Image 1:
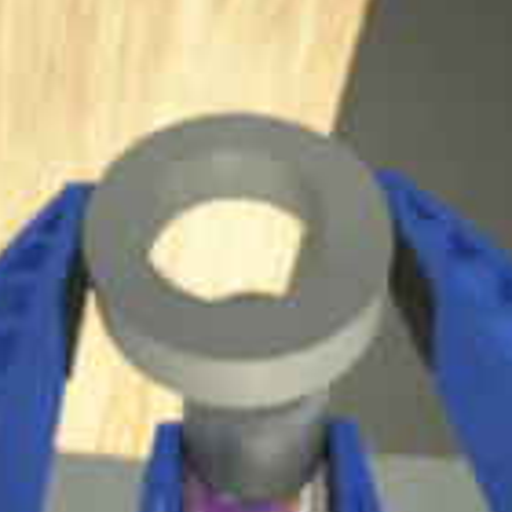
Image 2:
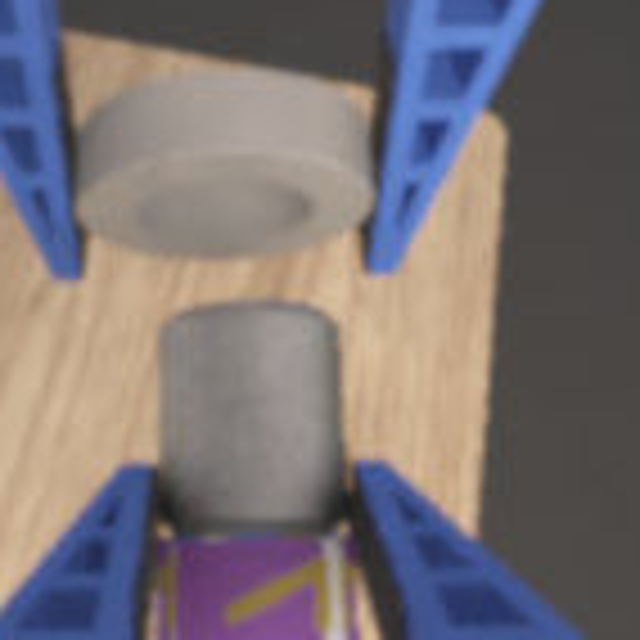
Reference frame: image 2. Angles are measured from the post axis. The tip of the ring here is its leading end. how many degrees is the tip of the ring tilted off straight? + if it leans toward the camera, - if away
+3.1°
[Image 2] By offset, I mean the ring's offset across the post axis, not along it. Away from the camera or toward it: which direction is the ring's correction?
Toward the camera.
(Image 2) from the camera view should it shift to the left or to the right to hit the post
to the right
